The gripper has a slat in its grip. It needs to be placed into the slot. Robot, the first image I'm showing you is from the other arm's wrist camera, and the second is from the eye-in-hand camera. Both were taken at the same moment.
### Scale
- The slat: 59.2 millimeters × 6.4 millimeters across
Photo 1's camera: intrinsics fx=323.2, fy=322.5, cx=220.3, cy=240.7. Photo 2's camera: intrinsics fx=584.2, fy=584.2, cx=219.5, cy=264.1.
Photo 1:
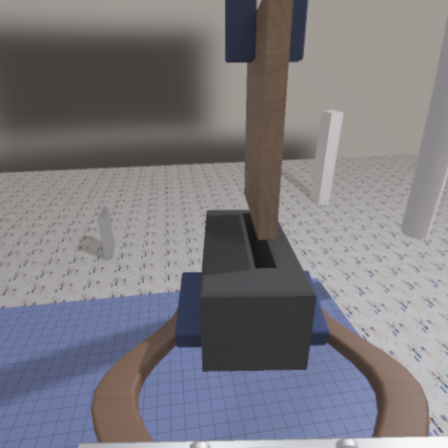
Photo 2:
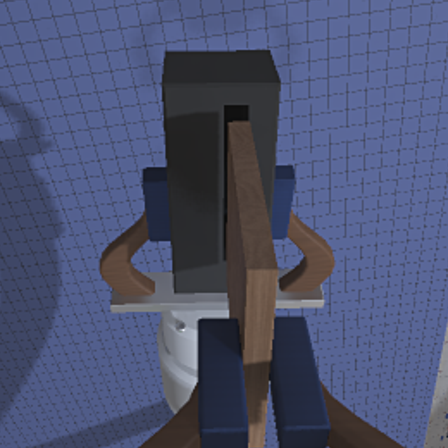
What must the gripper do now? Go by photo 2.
It's lined up and straight, so guide it straight in.
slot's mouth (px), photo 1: (256, 235)
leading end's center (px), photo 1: (257, 212)
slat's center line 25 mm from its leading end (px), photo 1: (259, 151)
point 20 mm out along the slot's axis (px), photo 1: (258, 190)
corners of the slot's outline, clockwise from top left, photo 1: (242, 212), (257, 212), (277, 268), (255, 268)
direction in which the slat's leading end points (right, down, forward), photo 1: [0.01, 0.91, 0.40]
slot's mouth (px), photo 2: (235, 190)
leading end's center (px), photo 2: (236, 207)
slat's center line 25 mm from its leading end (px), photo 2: (242, 252)
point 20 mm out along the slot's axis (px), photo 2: (238, 222)
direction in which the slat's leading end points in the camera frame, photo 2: [-0.04, -0.61, 0.79]
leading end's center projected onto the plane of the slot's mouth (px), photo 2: (235, 190)
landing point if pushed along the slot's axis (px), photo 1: (256, 235)
